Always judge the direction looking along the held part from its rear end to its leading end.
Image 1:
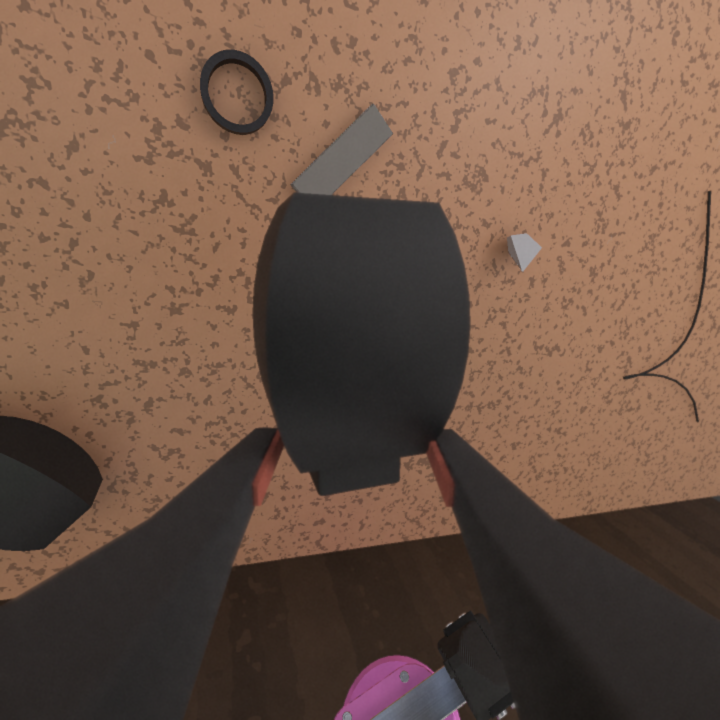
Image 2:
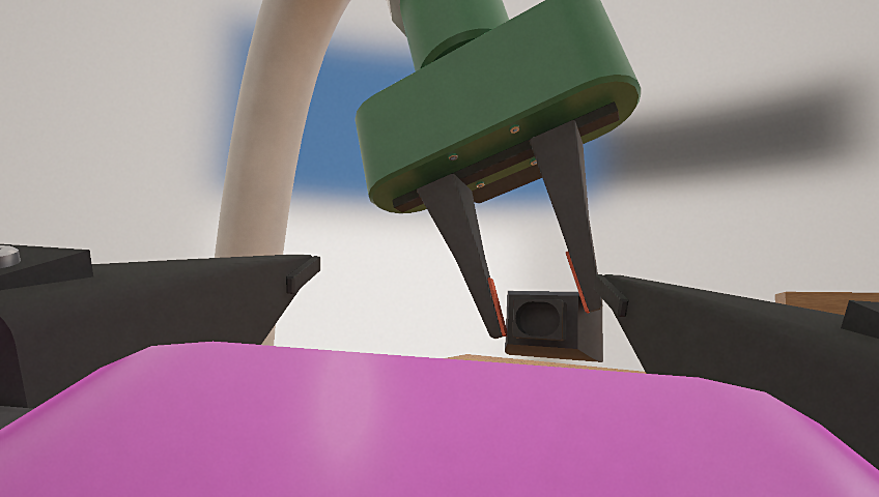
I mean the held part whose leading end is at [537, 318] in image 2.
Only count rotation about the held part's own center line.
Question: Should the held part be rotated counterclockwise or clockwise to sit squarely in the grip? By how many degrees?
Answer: 18° clockwise

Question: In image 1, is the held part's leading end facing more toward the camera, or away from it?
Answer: away

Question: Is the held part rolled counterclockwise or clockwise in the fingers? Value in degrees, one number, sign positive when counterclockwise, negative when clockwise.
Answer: 18
